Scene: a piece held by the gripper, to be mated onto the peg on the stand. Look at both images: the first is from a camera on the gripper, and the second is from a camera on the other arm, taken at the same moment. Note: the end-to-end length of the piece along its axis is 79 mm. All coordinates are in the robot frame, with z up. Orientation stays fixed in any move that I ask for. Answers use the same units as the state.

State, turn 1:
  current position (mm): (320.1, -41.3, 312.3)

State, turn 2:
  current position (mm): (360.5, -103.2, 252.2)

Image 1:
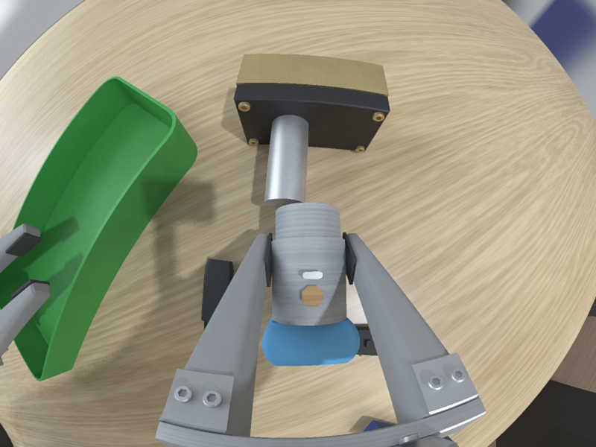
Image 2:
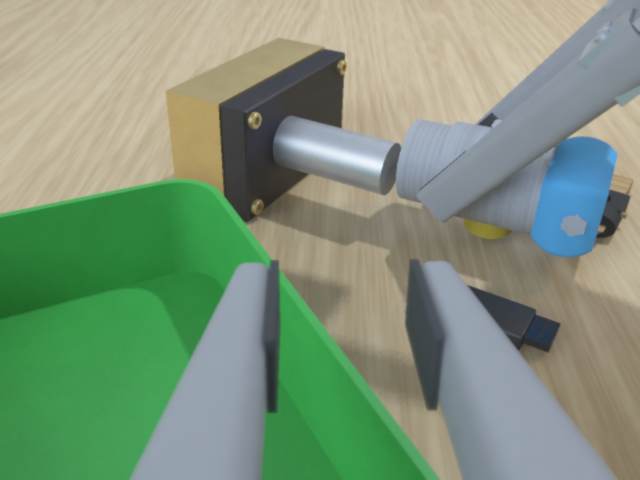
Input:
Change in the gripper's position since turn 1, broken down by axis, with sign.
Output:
(40.4, -61.9, -60.1)
